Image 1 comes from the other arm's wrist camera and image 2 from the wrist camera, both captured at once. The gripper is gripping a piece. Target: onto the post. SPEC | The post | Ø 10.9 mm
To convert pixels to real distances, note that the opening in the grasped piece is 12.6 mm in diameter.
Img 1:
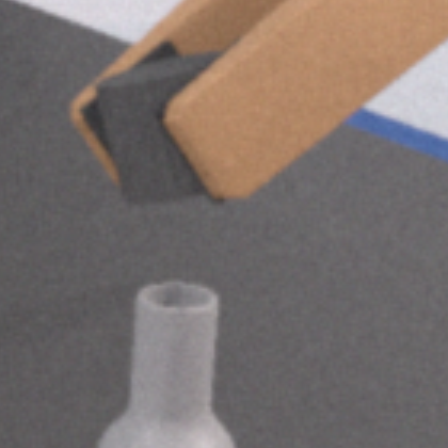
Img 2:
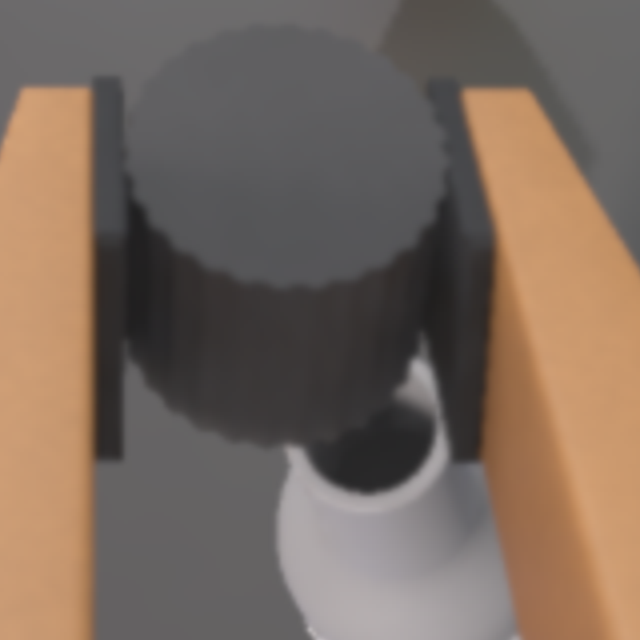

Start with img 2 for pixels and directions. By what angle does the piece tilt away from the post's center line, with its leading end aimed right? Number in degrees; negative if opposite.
-16
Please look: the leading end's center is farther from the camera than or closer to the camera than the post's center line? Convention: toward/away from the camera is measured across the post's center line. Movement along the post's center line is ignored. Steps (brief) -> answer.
Img 2: leading end at x=270, y=313, post at x=367, y=424
Img 1: leading end at x=191, y=183, post at x=177, y=296
Let g be the gap along the axis, d the offset away from img 2's camera, and s the offset to the right in img 2
s ≈ -2.8 mm
In img 2 it looks 7.8 mm out along the axis: 0.33 g + 0.94 d + 0.02 s = 7.8
In img 1 it looks 14.8 mm out along the axis: 0.94 g - 0.27 d + 0.21 s = 14.8
Solving: g = 17.1 mm, d = 2.4 mm
Answer: Farther
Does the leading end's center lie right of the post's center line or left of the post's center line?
Left
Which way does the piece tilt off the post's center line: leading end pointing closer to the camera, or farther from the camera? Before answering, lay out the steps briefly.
Leading end at x=270, y=313
10 mm back along its center line: x=279, y=211
If it were straight, that would be at x=241, y=248
The difference has a component of 23.2 px farther from the camera
At about 16.86 px/mm, that's 23.2 / 16.86 = 1.4 mm
Its top leans asin(1.4 / 10) = 8° that way, so its leading end points closer to the camera
Answer: Closer
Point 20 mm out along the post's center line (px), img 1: x=187, y=154
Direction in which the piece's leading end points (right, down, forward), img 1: [0.21, 0.96, 0.20]
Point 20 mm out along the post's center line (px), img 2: x=322, y=311
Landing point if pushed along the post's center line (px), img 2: x=313, y=408
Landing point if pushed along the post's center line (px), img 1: x=182, y=306
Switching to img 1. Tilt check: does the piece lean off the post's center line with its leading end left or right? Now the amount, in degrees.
Right, 18°
